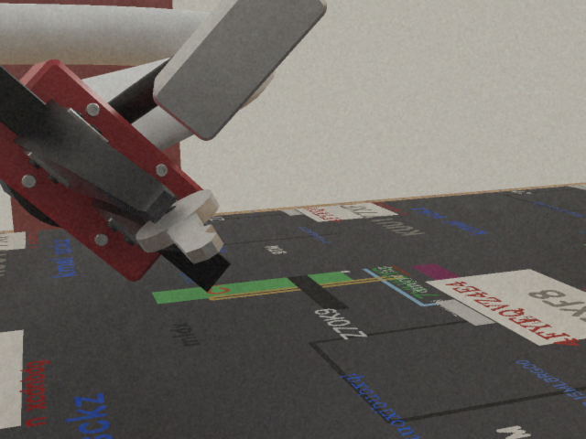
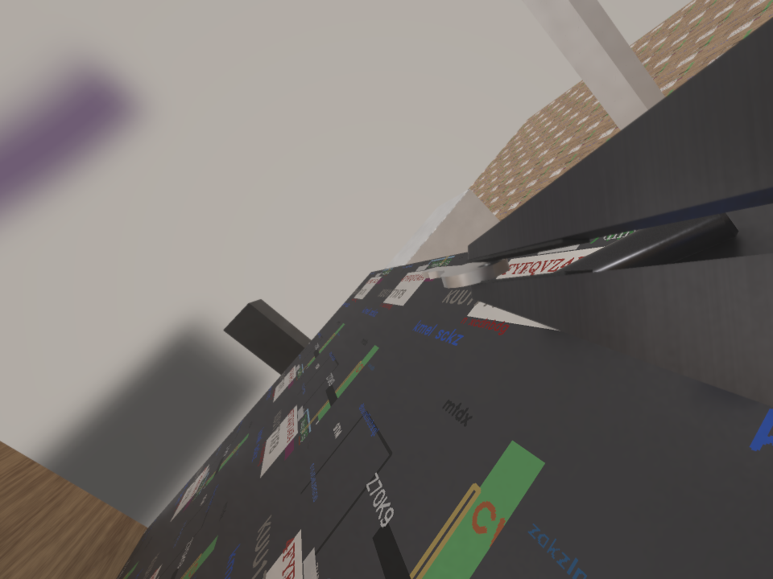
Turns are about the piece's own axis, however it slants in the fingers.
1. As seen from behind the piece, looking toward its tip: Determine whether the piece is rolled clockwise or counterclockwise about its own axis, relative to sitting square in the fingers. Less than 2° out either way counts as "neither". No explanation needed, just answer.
counterclockwise
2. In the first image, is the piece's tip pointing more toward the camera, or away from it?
toward
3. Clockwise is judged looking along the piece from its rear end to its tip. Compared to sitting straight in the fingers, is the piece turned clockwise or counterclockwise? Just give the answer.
counterclockwise
